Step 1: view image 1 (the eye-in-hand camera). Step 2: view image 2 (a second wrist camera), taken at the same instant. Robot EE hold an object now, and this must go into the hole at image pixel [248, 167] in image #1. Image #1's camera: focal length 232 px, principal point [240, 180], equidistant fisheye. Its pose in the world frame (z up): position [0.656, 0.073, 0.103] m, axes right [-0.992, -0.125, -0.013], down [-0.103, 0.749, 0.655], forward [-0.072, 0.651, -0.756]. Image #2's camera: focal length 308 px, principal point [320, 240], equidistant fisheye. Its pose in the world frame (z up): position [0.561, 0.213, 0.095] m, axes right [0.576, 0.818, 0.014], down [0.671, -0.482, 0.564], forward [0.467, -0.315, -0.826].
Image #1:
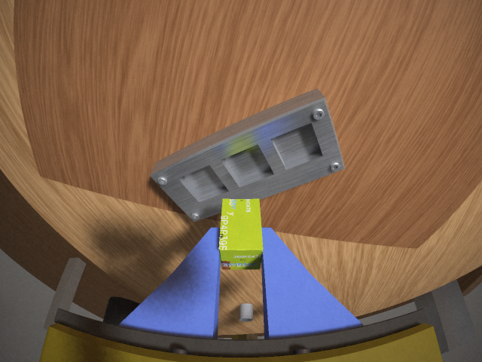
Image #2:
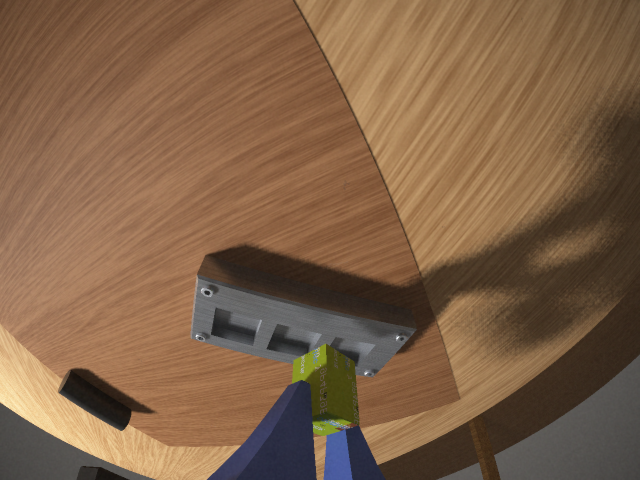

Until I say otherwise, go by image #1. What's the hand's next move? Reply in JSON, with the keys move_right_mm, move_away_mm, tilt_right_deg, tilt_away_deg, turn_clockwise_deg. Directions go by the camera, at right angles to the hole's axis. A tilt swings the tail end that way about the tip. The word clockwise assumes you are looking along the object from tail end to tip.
{"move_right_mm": 3.4, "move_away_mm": -14.9, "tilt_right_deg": -1, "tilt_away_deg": 0, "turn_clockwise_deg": -27}
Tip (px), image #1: [241, 210]
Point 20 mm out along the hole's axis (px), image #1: [248, 196]
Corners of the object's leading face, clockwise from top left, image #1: [222, 198], [259, 198], [257, 221], [224, 221]
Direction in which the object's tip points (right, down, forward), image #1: [0.00, -0.65, 0.76]
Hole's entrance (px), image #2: [293, 342]
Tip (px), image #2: [324, 360]
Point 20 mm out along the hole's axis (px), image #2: [290, 381]
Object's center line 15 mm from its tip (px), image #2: [324, 394]
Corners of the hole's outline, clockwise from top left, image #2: [277, 323], [321, 334], [307, 357], [266, 349]
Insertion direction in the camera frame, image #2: [-0.01, -0.56, 0.83]
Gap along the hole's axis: 15 mm
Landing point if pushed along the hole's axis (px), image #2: [323, 331]
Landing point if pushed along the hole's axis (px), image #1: [241, 189]
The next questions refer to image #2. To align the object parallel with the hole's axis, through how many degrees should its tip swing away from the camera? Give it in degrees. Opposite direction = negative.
0
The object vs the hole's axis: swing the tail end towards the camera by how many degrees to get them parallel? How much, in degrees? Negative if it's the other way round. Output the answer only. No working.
0
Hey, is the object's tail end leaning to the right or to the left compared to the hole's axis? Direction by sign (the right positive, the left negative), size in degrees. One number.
-1
